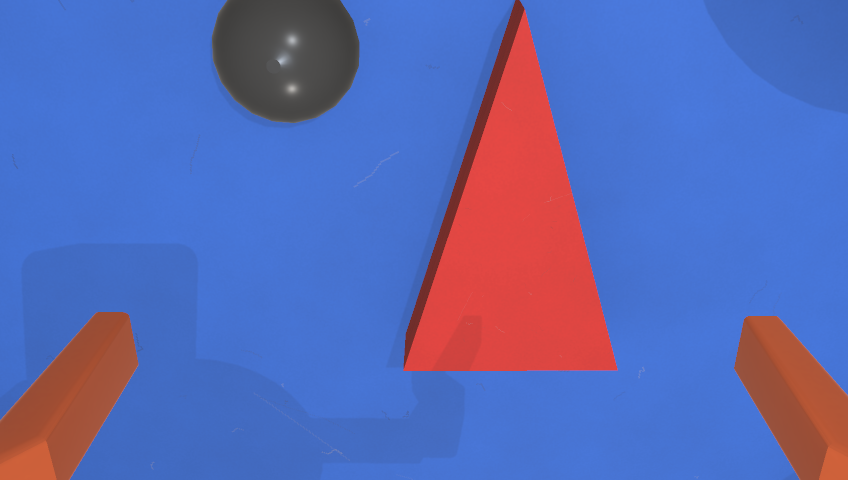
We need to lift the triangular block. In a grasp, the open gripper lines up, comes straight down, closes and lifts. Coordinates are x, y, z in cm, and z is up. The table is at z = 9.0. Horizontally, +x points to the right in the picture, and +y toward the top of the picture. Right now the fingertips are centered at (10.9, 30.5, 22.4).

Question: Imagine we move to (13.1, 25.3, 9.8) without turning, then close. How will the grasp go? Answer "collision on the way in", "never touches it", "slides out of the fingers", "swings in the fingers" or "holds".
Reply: holds

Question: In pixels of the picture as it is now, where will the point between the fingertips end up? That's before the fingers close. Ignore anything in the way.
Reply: (506, 260)

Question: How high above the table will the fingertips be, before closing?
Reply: 0.8 cm

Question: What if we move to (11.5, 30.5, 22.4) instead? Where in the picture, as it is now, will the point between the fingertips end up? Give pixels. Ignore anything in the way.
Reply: (475, 342)

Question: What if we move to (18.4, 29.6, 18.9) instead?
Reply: (844, 282)
